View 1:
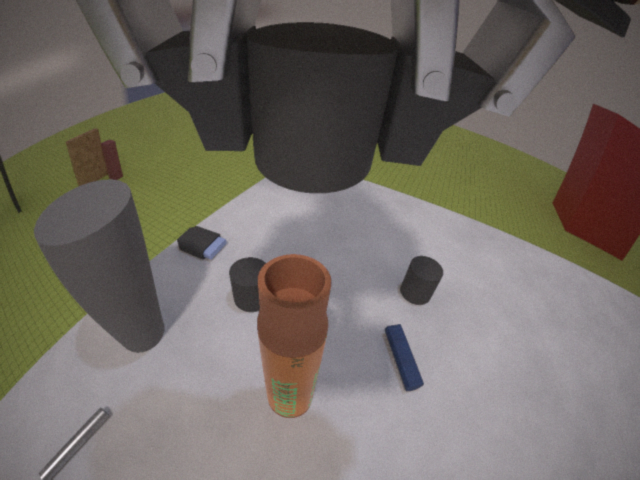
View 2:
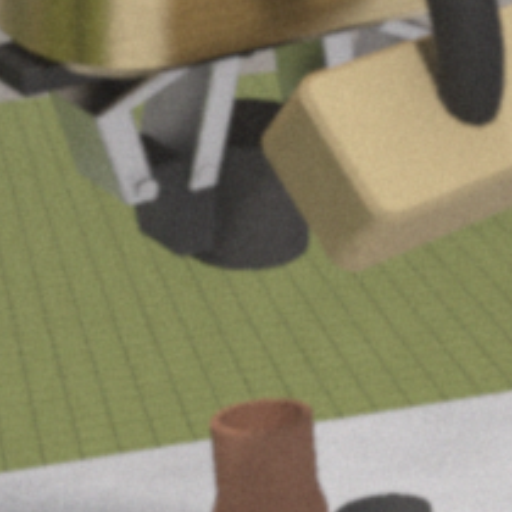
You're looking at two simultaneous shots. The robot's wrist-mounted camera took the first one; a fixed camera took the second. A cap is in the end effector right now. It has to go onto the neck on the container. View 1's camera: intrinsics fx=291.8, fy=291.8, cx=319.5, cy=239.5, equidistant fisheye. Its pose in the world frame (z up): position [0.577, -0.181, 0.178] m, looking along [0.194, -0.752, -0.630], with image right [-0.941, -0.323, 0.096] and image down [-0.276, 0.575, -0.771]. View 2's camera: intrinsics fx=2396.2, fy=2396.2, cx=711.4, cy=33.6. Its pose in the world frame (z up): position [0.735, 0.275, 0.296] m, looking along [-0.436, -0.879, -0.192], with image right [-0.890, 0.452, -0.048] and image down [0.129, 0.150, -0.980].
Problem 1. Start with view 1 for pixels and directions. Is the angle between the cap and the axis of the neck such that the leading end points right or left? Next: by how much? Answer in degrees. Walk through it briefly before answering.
Leading end at [313, 154]
20 mm back along its center line: [319, 78]
If it were straight, that would be at [321, 73]
The difference has a component of 1.8 px left
At about 4.72 px/mm, that's 1.8 / 4.72 = 0.4 mm
Its upper end leans asin(0.4 / 20) = 1° that way, so its leading end points right
=> 1 degree right
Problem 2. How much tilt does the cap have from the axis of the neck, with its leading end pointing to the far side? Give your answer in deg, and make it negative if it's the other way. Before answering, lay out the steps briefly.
If it were straight, the cap would be seen about 67° from end-on
It's seen about 55° from end-on
Its upper end leans 67 - 55 = 12° to the near side, so its leading end points to the far side
=> 12
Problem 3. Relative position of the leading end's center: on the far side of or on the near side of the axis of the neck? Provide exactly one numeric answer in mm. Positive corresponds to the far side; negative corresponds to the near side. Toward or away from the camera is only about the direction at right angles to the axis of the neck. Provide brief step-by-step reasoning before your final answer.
View 1: leading end at [313, 154], neck at [294, 278]
View 2: leading end at [245, 242], neck at [261, 415]
Let g be the gap along the axis, d the offset away from view 1's camera, and s the offset to the right in view 1
s ≈ 2.5 mm
In view 1 it looks 30.0 mm out along the axis: 0.68 g + 0.73 d - 0.01 s = 30.0
In view 2 it looks 39.0 mm out along the axis: 0.94 g + 0.27 d + 0.18 s = 39.0
Solving: g = 39.9 mm, d = 4.0 mm
=> 4.0
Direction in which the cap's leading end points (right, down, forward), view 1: [-0.08, 0.61, 0.79]
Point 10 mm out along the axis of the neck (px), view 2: [257, 373]
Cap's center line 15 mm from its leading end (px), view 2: [247, 182]
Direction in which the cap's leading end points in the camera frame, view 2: [-0.10, 0.93, 0.35]
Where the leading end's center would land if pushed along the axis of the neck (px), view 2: [259, 408]
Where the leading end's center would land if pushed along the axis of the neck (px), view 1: [303, 269]
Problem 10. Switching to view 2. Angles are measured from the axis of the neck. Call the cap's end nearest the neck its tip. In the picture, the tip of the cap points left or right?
left
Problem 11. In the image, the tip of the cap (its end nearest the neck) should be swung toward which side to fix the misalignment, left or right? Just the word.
right
